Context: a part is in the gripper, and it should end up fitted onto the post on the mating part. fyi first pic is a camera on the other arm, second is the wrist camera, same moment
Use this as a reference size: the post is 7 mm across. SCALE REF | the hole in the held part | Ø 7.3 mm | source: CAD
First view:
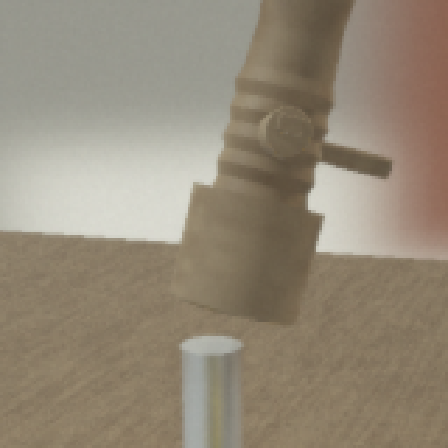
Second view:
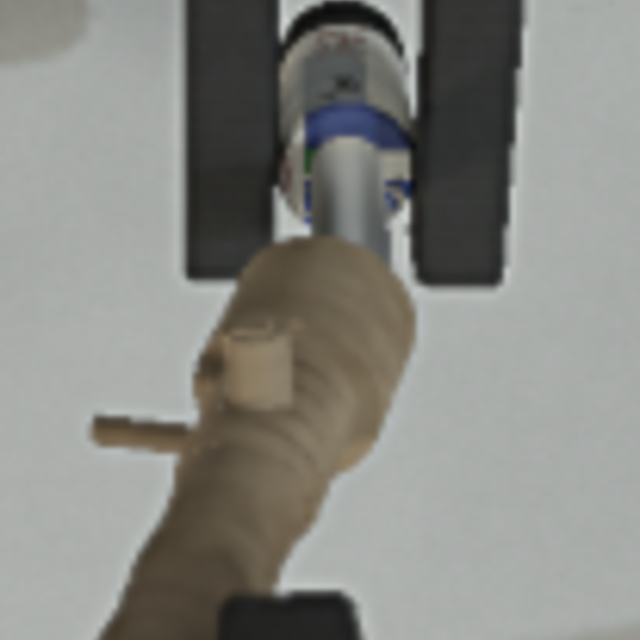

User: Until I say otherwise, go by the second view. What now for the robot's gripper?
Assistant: Tilt the part's rear end 15 deg right and 9 deg to the near side, pivoting on its leading end. Move the part 2.2 mm right and 2.8 mm to the far side. Then guide it straight on.
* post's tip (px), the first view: (211, 344)
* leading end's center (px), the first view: (232, 309)
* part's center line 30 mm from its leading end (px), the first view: (301, 25)
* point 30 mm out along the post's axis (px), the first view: (207, 65)
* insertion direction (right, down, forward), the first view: [0.01, 0.91, 0.43]
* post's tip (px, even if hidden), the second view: (354, 320)
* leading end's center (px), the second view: (326, 314)
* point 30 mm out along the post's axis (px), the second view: (364, 494)
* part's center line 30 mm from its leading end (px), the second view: (221, 545)
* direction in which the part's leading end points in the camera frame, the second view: [0.29, -0.60, 0.75]
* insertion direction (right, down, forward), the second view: [0.05, -0.48, 0.88]
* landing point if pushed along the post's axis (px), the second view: (325, 289)
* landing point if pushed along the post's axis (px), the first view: (233, 351)
